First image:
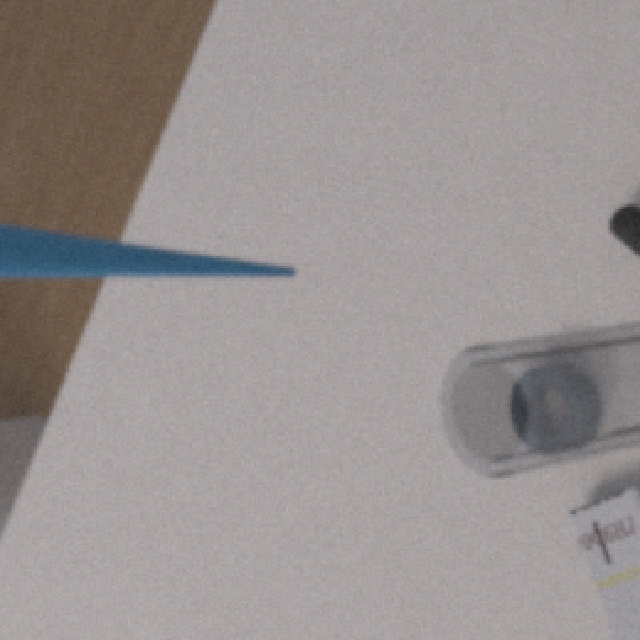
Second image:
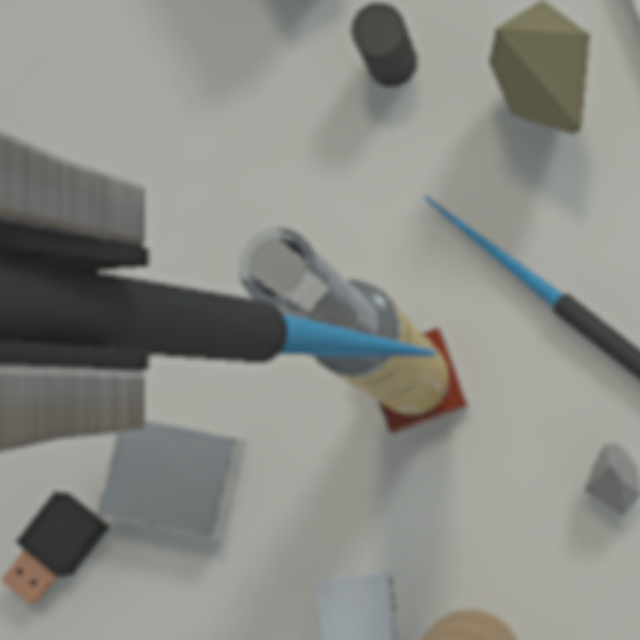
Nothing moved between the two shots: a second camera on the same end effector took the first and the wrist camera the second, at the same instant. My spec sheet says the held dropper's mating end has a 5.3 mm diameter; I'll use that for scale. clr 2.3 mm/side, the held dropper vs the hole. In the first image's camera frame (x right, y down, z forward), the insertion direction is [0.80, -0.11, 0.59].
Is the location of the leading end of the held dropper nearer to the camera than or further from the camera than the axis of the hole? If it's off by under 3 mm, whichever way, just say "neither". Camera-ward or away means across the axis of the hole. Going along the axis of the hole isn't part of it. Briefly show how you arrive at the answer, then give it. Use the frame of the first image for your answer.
The first image: tip at (292, 272), hole at (488, 411)
The second image: tip at (433, 353), hole at (277, 266)
Let g be the gap along the axis, d the offset away from the first image's camera, and s the offset downward in the first image
s ≈ -17.0 mm
In the first image it looks 18.1 mm out along the axis: 0.69 g + 0.72 d + 0.06 s = 18.1
In the second image it looks -27.5 mm out along the axis: 0.36 g - 0.67 d + 0.65 s = -27.5
Solving: g = 1.3 mm, d = 25.3 mm
=> Further
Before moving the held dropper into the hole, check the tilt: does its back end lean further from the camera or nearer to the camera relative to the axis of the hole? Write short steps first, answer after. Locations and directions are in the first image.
Tip at (292, 272)
30 mm back along its center line: (108, 258)
If it were straight, that would be at (61, 294)
The difference has a component of 42.0 px nearer to the camera
At about 5.5 px/mm, that's 42.0 / 5.5 = 7.6 mm
Its back end leans asin(7.6 / 30) = 15° that way, so its tip points further from the camera
=> Nearer
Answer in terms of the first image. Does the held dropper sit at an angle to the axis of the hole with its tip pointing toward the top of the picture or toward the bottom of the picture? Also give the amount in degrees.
Down, 5°
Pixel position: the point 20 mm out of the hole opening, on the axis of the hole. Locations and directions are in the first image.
(336, 439)
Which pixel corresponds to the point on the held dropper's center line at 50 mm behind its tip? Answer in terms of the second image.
(271, 333)
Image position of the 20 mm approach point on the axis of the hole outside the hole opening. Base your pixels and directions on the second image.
(238, 234)
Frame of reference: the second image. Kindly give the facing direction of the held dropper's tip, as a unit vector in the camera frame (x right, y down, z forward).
[0.32, -0.01, 0.95]
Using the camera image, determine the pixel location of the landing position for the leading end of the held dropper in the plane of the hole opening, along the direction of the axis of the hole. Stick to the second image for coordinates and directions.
(434, 354)
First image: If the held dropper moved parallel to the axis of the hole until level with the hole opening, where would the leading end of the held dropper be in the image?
(301, 271)
